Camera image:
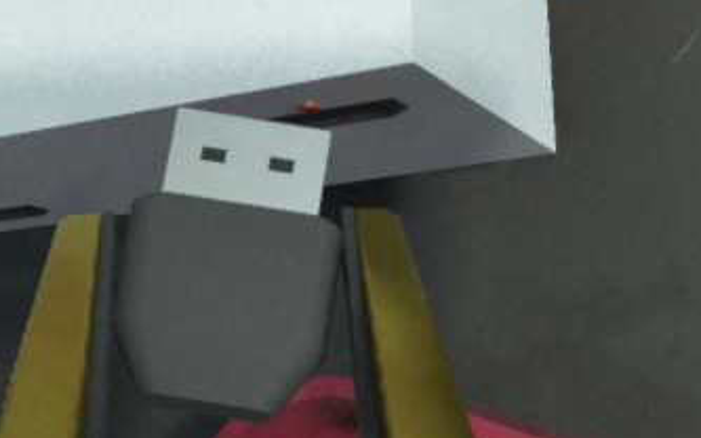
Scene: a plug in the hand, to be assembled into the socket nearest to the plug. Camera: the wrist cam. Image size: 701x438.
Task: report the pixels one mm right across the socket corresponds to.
10.0
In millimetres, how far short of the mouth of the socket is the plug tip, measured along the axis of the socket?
4.0 mm
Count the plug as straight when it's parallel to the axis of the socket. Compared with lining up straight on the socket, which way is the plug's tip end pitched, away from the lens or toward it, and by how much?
Away from the lens, 11.4°
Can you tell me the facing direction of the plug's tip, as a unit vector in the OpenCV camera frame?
[0.17, -0.93, 0.34]
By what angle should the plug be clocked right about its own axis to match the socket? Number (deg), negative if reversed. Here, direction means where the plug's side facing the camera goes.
-29.4
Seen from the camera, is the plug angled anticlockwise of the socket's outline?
No
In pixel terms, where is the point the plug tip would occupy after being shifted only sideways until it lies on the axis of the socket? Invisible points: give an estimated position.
(333, 155)
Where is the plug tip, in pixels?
(254, 128)
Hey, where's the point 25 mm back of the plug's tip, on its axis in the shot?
(208, 387)
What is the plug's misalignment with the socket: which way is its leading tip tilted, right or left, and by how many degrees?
Right, 10.2 degrees
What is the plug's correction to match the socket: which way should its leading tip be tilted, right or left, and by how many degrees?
Left, 10.2 degrees
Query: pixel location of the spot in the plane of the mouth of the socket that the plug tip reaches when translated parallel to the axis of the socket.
(253, 86)
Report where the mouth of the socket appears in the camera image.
(332, 117)
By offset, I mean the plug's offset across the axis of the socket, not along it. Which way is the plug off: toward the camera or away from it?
Toward the camera, 12.0 mm.
